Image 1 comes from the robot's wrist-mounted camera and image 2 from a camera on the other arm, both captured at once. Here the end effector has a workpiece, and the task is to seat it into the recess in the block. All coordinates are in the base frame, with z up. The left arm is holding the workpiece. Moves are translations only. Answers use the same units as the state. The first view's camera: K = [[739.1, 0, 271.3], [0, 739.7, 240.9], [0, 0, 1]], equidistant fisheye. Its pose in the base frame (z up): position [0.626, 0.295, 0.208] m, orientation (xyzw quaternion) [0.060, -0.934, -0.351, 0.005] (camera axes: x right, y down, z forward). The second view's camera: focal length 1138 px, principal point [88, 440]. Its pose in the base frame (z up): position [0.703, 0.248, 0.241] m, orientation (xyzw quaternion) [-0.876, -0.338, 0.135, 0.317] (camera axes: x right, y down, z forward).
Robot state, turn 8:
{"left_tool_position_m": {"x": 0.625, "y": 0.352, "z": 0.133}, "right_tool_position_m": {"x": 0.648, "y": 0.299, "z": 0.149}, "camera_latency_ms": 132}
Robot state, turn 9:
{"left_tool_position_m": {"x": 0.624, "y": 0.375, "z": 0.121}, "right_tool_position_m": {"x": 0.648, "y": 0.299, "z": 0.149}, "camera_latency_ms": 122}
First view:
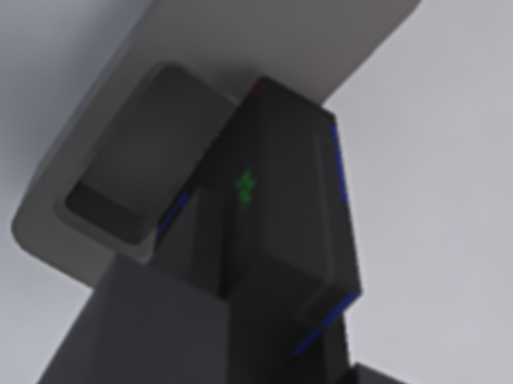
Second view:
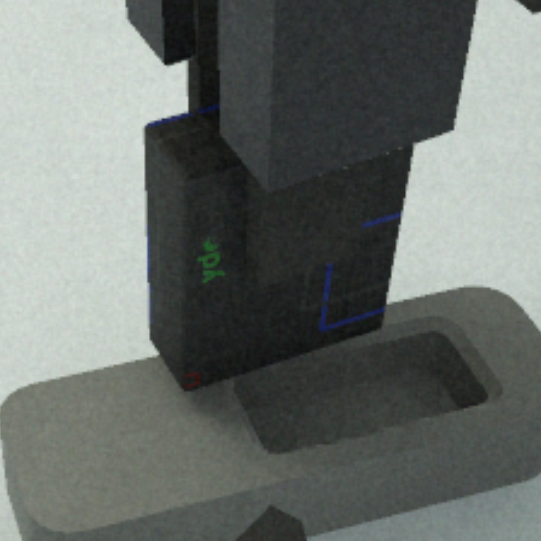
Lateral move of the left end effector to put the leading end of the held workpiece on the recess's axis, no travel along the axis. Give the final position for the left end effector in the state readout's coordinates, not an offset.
{"x": 0.642, "y": 0.379, "z": 0.121}
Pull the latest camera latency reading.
122 ms
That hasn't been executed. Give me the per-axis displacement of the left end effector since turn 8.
{"x": -0.001, "y": 0.023, "z": -0.012}
